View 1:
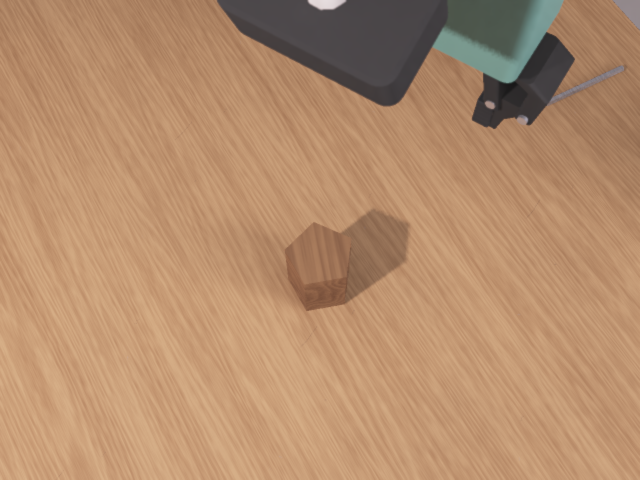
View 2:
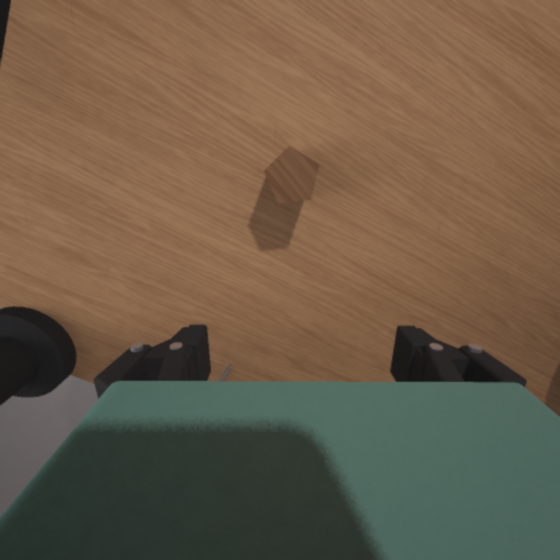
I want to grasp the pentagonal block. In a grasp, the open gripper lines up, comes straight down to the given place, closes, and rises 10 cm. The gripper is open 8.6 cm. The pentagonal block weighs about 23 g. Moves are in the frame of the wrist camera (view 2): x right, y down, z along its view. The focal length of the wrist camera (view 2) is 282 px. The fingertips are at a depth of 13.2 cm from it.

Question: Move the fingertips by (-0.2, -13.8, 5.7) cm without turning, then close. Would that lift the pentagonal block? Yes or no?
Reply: No

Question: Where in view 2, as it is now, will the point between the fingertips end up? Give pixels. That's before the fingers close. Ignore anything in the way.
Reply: (292, 122)
